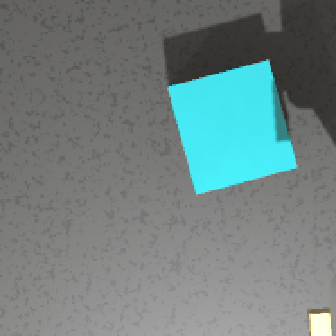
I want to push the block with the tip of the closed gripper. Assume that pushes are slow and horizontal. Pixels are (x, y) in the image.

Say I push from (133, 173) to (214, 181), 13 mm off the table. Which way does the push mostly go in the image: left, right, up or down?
right

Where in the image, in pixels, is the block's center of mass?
(230, 126)

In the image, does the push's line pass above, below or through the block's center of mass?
Below it

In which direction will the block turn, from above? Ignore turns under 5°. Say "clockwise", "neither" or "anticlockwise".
anticlockwise
